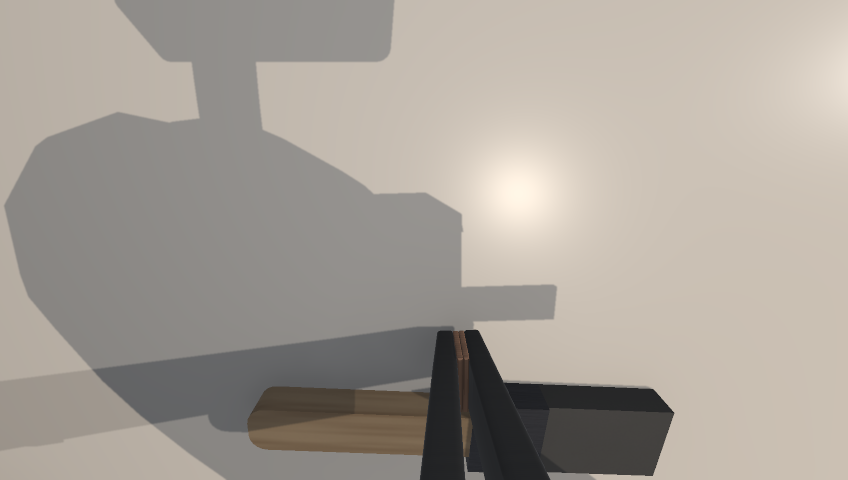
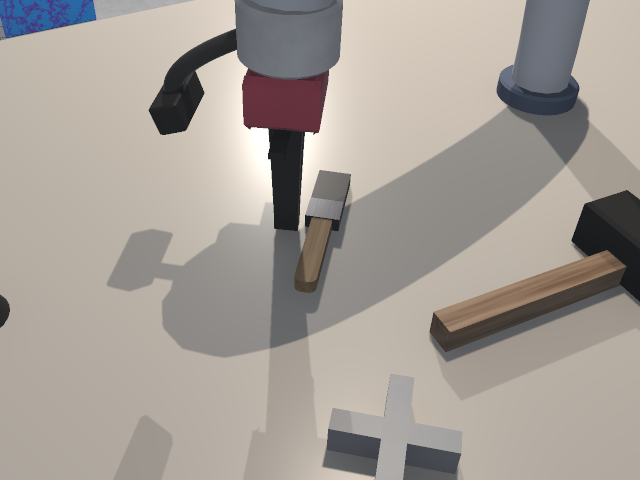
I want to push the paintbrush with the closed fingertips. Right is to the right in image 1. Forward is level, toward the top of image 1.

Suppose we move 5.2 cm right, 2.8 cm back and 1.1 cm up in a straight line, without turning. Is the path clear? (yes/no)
no
